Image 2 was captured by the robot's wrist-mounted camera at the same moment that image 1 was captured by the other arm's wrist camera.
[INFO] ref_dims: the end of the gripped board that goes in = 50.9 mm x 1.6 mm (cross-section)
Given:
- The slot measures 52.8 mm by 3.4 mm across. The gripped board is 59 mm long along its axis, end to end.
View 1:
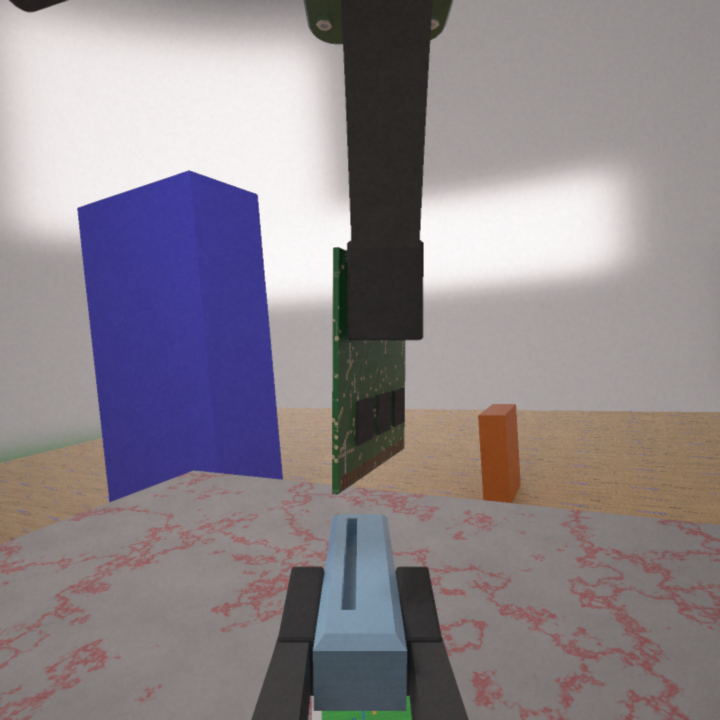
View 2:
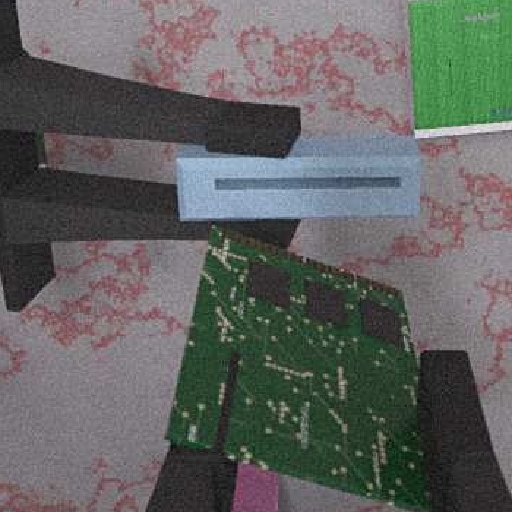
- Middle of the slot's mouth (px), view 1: x=350, y=554
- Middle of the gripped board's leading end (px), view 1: x=374, y=467
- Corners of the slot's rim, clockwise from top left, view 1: x=347, y=517, x=357, y=517, x=355, y=609, x=341, y=609
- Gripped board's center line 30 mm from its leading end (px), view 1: x=375, y=365
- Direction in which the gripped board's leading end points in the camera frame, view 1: [-0.01, 1.00, 0.05]
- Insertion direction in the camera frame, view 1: [0.00, 1.00, 0.07]
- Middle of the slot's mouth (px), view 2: x=308, y=184
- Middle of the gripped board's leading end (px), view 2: x=308, y=260
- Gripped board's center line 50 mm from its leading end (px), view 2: x=311, y=431
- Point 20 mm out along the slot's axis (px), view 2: x=307, y=222
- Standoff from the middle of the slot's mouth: 26 mm
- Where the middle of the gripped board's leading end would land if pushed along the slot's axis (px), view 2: x=309, y=205
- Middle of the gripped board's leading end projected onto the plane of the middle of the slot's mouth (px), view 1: x=374, y=554

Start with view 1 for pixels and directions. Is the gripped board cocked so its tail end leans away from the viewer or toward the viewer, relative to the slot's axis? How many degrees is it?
Away, 1 degree

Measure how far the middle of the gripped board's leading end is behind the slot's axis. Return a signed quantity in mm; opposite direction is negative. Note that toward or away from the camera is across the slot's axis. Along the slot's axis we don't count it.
0

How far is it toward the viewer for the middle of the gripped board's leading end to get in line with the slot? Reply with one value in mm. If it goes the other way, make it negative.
0

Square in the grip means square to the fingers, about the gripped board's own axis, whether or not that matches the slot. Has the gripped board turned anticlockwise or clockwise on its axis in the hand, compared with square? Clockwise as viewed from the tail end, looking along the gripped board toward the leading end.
Clockwise

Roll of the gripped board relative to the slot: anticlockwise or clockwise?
Clockwise

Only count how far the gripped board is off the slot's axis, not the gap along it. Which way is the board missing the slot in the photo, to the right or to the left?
It's missing it to the right.

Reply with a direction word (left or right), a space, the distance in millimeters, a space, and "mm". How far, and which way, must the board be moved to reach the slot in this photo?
left 7 mm

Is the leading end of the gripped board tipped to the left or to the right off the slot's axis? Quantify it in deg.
0 degrees
